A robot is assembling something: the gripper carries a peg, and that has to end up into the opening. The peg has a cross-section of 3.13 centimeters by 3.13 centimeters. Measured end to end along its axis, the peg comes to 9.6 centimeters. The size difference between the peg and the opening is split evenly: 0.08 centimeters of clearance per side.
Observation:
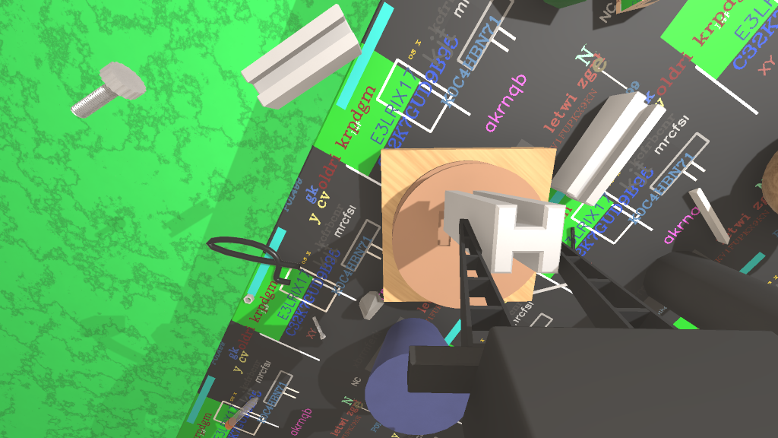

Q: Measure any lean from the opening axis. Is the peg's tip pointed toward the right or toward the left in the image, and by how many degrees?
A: Toward the left, 3°
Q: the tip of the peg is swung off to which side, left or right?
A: left
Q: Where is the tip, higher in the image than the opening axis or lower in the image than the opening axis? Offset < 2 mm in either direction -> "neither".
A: higher
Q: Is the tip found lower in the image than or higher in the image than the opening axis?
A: higher
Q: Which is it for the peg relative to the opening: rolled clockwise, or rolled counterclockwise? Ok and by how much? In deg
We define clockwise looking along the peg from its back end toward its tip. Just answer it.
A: 1 degree clockwise
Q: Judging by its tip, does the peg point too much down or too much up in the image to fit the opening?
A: down
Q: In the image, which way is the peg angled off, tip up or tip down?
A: Tip down
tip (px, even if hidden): (463, 210)
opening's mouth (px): (457, 228)
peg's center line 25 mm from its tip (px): (474, 215)
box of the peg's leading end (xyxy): [444, 191, 483, 228]
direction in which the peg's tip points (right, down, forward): [-0.04, -0.17, 0.99]
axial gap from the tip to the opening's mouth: 2.13 cm
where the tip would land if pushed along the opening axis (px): (457, 203)
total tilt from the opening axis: 8 degrees
